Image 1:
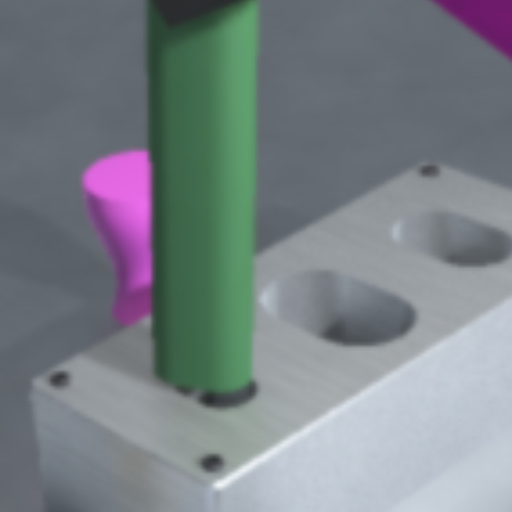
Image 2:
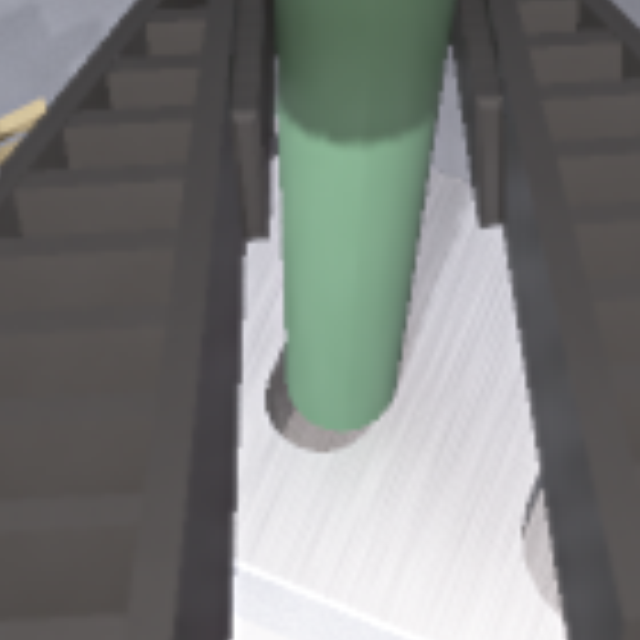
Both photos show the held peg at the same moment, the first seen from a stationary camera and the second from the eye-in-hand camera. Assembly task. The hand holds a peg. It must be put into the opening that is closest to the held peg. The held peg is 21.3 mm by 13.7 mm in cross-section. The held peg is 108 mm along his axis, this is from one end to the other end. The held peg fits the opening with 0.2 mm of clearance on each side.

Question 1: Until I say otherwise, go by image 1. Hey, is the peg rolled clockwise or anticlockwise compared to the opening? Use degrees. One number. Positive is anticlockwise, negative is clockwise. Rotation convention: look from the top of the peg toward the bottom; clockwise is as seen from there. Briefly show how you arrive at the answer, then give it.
Across its bottom, its midline runs from (155, 363) to (250, 380)
Matched to the opening, that would run from (167, 354) to (238, 390)
So it's rolled about 25° anticlockwise
So: 25
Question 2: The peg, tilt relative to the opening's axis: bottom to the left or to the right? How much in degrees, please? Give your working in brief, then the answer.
Bottom at (202, 372)
50 mm back along its center line: (201, 154)
If it were straight, that would be at (189, 159)
The difference has a component of 12.2 px to the right
At about 5.12 px/mm, that's 12.2 / 5.12 = 2.4 mm
Its top leans asin(2.4 / 50) = 3° that way, so its bottom points to the left
So: Left, 3°
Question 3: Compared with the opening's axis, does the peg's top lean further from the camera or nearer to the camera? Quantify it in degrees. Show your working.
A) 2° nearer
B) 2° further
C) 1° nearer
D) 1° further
If it were straight, the peg would be seen about 57° from end-on
It's seen about 59° from end-on
Its top leans 59 - 57 = 2° further from the camera, so its bottom points nearer to the camera
So: B
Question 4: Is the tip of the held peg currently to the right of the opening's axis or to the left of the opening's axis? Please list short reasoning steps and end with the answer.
Bottom at (202, 372), opening at (210, 382)
Gap along the axis ≈ 1.8 mm
Pushed straight in, it lands at (202, 379)
Its miss has a component of 7.6 px to the left
Scale that way ≈ 4.76 px/mm
Offset = 7.6 / 4.76 = 1.6 mm
So: Left
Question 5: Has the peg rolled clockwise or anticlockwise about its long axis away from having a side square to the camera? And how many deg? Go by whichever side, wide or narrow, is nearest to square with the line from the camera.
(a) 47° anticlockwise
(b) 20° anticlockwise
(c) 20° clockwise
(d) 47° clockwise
c
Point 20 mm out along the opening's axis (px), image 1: (206, 301)
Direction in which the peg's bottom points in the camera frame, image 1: [0.06, 0.85, 0.53]
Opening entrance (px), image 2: (334, 368)
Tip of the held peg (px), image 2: (340, 346)
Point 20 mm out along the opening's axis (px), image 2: (326, 309)
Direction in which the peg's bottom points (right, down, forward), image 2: [-0.02, 0.46, 0.89]
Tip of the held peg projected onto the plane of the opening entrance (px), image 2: (341, 351)
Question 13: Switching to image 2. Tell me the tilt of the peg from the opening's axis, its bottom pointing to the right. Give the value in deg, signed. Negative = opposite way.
-3
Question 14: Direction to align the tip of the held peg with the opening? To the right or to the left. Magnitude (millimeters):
Left, 1.1 mm
